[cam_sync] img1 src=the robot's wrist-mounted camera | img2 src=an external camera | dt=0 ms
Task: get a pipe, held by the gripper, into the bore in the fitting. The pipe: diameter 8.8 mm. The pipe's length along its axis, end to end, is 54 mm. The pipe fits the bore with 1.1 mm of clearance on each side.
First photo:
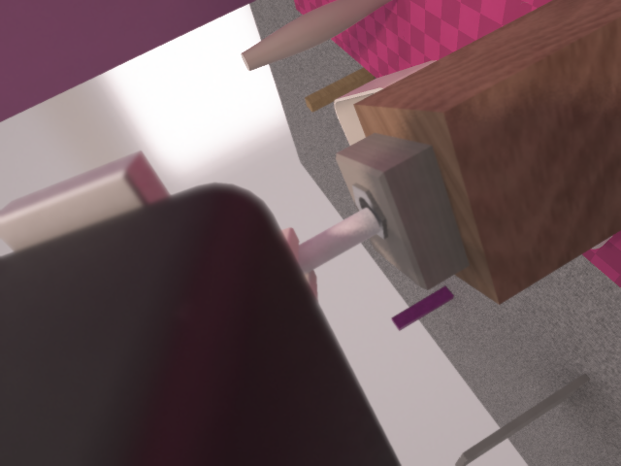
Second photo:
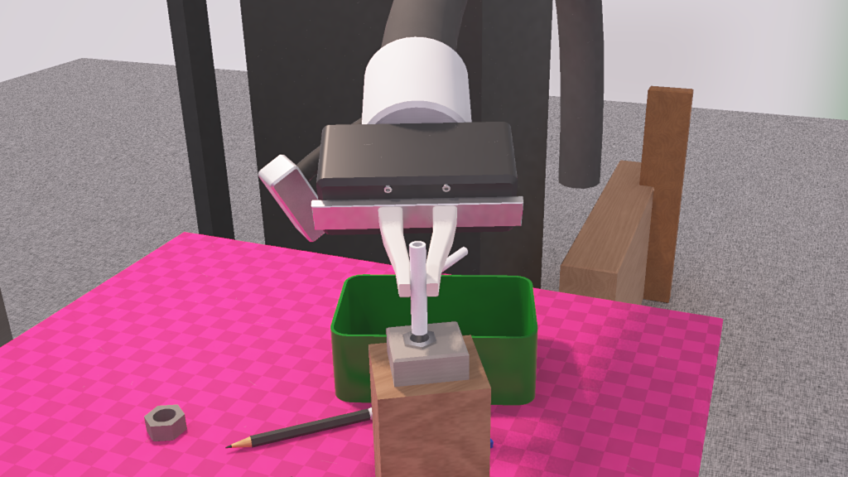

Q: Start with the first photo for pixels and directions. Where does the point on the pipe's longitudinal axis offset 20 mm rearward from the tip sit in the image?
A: [317, 251]

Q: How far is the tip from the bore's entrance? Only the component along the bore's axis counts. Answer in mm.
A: 1 mm

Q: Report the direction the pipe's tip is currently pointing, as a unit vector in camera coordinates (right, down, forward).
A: [0.87, -0.48, 0.11]

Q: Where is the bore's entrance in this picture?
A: [367, 212]

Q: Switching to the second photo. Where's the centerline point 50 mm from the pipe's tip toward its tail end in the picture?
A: [417, 251]

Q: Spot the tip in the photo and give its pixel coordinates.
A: [419, 331]

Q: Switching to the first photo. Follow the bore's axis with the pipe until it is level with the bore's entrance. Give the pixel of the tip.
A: [375, 218]

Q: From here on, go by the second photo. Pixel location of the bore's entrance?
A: [419, 337]

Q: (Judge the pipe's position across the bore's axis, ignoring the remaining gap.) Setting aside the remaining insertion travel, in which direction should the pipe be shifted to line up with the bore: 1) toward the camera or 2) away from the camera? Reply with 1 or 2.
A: 1

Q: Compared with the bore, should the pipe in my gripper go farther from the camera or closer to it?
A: It should go closer to the camera.

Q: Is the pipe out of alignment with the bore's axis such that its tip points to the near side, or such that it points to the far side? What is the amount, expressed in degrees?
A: 0°

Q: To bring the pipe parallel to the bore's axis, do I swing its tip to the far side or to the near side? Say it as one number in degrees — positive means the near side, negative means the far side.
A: 0

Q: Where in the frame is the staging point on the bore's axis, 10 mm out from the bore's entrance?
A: [419, 322]

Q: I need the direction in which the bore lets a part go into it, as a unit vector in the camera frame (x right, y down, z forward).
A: [0.02, 0.91, 0.41]

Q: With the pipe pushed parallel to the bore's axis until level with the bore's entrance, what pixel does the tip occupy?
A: [419, 333]

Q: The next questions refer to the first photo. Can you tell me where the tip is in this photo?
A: [372, 219]

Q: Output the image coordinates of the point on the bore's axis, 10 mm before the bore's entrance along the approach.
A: [341, 226]

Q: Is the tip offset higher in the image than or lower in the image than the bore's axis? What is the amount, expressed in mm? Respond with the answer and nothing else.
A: lower, 3 mm

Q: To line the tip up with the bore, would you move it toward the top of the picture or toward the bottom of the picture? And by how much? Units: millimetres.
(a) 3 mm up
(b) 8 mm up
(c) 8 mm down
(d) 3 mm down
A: a
